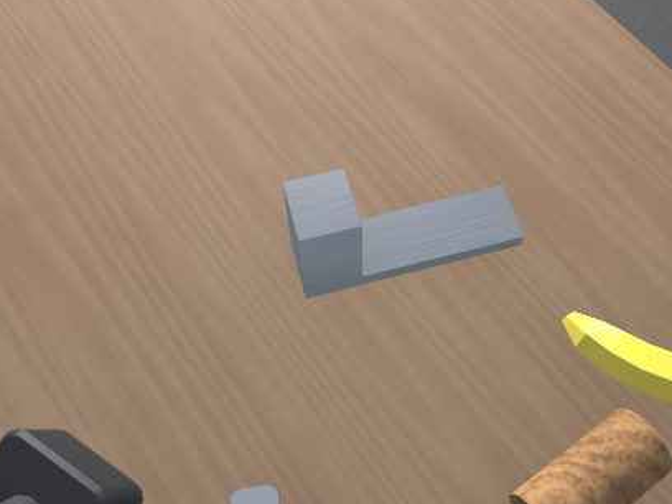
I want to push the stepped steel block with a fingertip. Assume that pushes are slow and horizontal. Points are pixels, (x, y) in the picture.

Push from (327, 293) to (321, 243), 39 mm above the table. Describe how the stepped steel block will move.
It slides, and turns clockwise by about 15° (seen from above).
